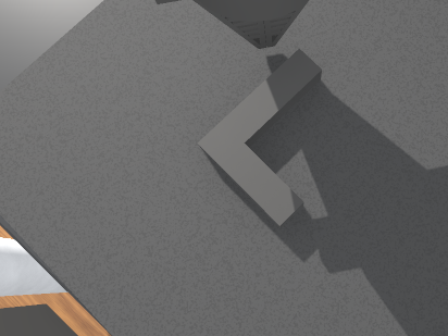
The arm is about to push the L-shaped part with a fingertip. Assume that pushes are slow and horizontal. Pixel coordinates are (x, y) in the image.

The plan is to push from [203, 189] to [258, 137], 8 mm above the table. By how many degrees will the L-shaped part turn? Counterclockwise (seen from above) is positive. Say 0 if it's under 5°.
0
